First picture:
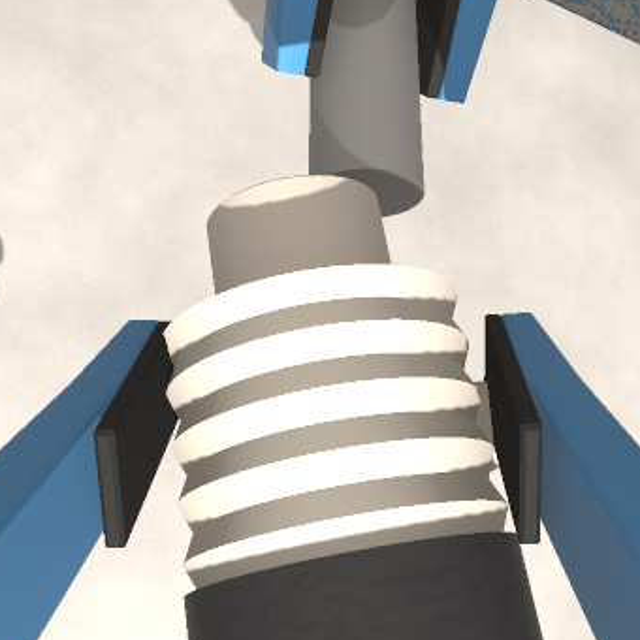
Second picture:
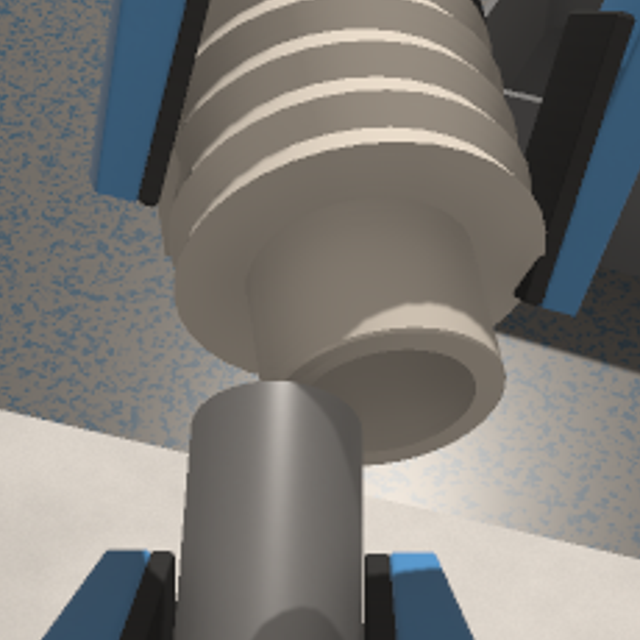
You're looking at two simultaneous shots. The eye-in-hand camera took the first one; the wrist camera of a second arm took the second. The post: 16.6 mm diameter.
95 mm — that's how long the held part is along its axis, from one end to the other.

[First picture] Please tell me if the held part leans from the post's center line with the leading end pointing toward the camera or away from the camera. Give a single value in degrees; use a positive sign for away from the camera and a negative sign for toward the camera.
1
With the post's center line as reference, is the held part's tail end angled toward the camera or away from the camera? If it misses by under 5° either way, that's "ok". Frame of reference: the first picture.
ok
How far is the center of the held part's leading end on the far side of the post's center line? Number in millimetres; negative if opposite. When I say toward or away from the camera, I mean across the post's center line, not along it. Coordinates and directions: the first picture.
-2.4
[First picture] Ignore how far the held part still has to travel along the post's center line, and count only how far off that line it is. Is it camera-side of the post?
Yes.
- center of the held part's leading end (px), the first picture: [292, 215]
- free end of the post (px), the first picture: [366, 194]
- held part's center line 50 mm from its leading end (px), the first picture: [357, 598]
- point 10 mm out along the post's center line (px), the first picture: [367, 259]
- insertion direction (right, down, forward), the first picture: [0.00, -0.91, 0.42]
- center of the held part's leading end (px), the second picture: [386, 403]
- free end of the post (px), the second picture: [276, 433]
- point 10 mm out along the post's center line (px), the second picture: [279, 352]
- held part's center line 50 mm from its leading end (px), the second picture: [314, 49]
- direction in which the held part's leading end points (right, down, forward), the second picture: [0.13, 0.84, -0.52]
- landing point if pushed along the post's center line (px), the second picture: [386, 439]
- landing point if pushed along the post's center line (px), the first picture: [293, 187]
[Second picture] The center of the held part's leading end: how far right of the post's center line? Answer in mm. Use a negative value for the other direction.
10.6
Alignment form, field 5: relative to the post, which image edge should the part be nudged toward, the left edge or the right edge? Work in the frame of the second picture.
Left edge
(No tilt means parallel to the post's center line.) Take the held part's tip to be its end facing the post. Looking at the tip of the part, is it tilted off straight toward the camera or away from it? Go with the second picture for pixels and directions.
Away
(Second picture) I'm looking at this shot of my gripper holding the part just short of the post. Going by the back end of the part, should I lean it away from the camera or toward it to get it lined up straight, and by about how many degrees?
Away from the camera, 3°
